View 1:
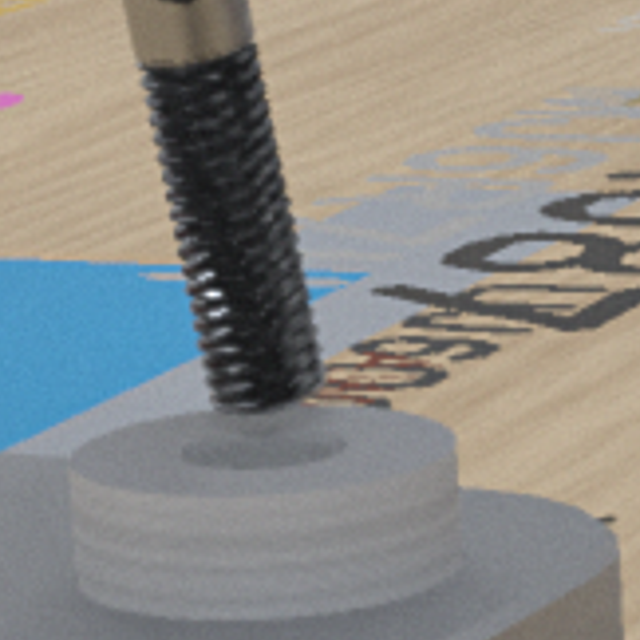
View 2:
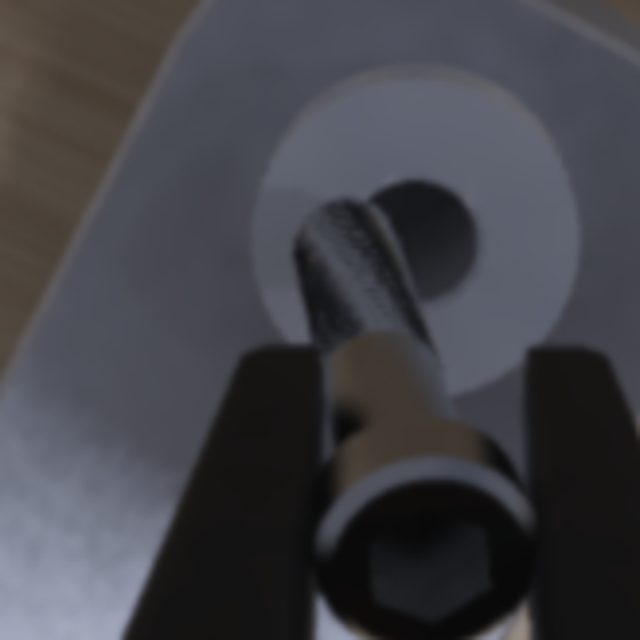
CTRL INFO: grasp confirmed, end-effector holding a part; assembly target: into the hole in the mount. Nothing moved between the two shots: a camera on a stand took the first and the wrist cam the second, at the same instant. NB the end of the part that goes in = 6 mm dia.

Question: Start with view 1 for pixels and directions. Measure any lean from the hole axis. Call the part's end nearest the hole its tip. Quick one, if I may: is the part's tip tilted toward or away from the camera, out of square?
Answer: Away

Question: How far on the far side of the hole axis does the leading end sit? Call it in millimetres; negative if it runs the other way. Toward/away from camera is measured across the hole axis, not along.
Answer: 3.8

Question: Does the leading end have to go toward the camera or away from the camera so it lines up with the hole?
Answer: Toward
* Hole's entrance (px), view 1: (262, 448)
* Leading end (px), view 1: (269, 393)
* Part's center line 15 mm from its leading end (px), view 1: (207, 103)
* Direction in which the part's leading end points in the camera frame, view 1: [0.19, 0.93, 0.31]
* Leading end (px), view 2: (345, 244)
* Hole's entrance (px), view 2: (414, 243)
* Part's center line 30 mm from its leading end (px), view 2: (414, 508)
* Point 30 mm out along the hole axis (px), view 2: (410, 413)
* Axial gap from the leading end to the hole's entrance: 1.8 mm
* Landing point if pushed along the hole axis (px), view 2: (346, 236)
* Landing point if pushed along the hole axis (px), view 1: (271, 430)

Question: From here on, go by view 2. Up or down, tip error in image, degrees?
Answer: Up 8°

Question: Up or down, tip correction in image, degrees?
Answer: Down 8°

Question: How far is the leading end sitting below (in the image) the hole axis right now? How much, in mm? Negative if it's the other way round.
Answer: -0.3

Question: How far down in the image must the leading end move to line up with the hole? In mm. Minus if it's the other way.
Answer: 0.3
